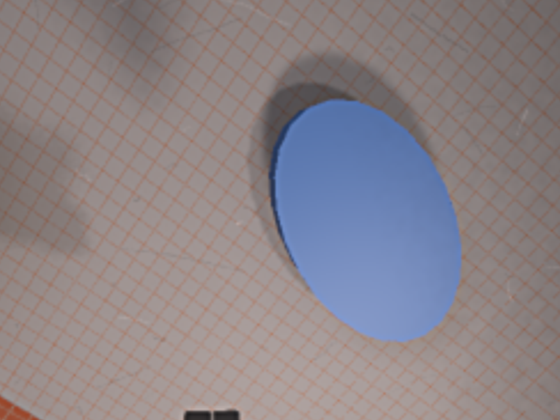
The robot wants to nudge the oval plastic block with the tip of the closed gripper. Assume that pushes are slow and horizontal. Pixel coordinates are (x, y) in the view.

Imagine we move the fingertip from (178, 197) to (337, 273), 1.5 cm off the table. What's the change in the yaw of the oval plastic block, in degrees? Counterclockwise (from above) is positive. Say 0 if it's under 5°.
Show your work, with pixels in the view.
In the view, it goes mostly right.
The center of mass is at (363, 225).
The push's line passes below the center of mass.
Pushing right, below the center of mass, turns it counterclockwise.
Answer: 18
